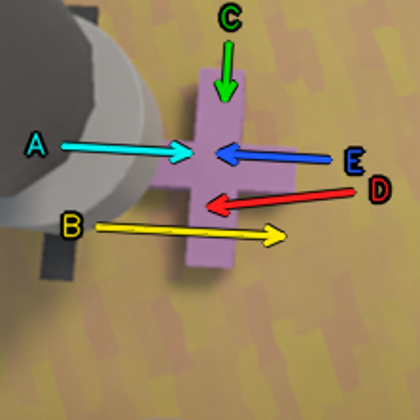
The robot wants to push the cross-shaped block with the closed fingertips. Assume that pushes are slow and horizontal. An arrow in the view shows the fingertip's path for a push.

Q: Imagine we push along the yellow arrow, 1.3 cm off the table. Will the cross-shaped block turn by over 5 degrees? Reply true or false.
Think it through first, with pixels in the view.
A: The push goes from (97, 227) to (281, 236).
In the view, it goes mostly right.
The center of mass is at (217, 168).
The push's line passes below the center of mass.
Pushing right, below the center of mass, turns it counterclockwise.
Answer: true
